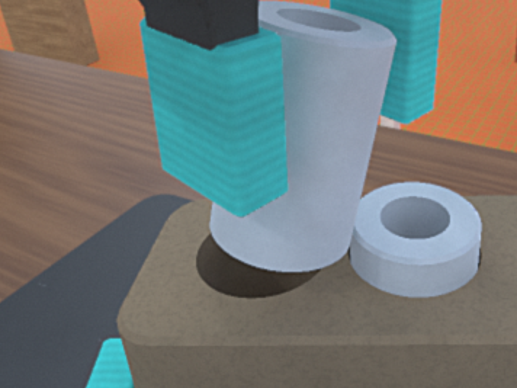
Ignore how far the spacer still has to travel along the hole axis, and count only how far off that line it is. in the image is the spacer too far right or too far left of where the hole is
too far right
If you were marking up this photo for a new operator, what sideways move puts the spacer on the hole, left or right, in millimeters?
Left, 2.6 mm
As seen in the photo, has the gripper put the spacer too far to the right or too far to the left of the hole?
It has put it too far to the right.
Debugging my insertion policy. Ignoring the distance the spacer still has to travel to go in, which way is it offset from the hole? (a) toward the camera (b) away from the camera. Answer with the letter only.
a
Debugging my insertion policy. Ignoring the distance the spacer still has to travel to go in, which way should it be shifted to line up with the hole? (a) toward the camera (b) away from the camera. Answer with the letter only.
b
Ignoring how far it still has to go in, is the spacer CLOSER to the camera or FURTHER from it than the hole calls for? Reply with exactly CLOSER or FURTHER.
CLOSER
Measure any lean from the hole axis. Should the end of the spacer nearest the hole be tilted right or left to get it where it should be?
right
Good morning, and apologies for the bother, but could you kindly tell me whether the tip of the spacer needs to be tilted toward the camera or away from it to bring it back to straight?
Away
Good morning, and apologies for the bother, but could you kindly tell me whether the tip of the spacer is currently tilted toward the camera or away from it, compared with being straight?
Toward
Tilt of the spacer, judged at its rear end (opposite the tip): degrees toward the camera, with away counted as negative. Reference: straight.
-4°
